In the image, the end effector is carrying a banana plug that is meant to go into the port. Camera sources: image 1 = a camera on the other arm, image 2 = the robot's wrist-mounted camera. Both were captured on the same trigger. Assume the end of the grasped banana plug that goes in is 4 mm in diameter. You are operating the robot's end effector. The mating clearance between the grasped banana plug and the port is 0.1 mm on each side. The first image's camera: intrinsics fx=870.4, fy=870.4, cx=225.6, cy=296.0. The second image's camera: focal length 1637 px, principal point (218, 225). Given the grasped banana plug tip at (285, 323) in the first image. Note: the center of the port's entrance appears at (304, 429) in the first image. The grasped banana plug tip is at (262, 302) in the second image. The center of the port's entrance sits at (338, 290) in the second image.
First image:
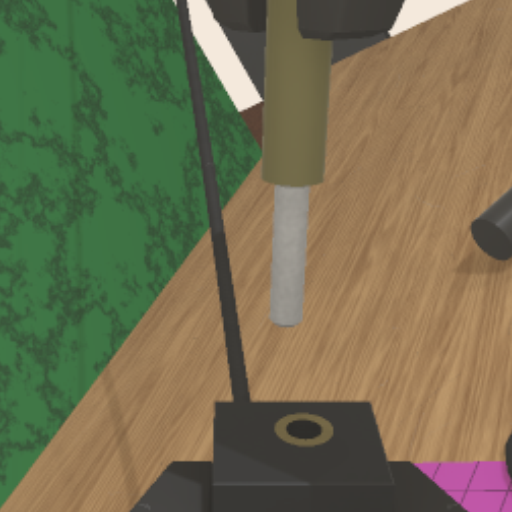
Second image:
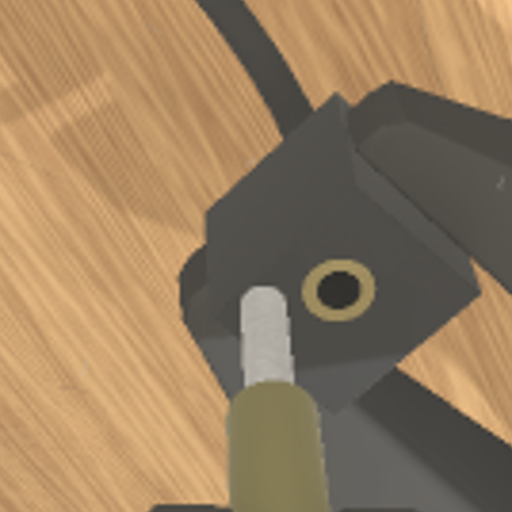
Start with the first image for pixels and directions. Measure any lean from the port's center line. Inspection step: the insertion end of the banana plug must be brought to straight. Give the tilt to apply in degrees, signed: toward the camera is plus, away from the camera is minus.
-3°
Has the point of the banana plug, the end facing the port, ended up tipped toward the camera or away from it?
Toward the camera
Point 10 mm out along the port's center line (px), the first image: (307, 354)
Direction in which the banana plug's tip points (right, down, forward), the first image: [-0.02, 0.93, 0.37]
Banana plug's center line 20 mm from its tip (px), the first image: (293, 161)
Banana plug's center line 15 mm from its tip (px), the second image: (270, 397)
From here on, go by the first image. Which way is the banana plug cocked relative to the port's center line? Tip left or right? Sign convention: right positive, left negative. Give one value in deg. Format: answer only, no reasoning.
-1
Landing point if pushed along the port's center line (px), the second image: (256, 246)
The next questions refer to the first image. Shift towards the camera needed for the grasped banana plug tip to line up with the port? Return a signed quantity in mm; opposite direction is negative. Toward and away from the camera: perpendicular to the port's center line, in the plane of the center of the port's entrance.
8.8
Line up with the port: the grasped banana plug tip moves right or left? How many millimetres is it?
2.7 mm right
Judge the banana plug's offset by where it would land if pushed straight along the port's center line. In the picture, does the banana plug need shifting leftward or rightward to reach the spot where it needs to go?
It needs shifting rightward.
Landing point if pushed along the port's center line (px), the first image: (283, 390)
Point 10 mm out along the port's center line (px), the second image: (350, 350)
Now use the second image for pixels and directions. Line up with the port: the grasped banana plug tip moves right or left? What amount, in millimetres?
7.0 mm right
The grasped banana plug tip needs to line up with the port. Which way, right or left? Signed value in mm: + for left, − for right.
-7.0
